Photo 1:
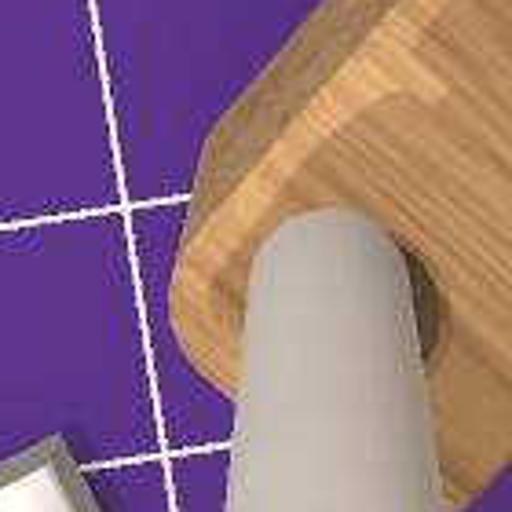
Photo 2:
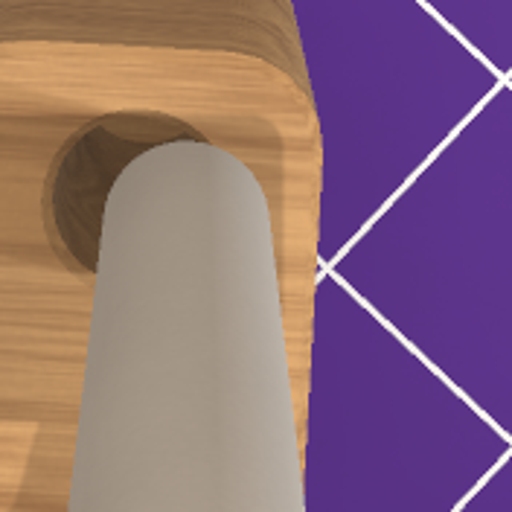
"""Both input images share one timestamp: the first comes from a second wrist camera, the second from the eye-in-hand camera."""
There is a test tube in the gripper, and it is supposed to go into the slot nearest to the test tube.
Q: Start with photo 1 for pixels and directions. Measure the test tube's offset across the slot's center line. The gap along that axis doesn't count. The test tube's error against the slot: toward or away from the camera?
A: Toward
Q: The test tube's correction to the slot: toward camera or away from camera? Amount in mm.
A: Away from camera, 4.5 mm.
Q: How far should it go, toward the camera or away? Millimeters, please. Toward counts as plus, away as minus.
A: -4.5 mm
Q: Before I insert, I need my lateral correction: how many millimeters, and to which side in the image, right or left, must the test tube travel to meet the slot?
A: 3.4 mm, right
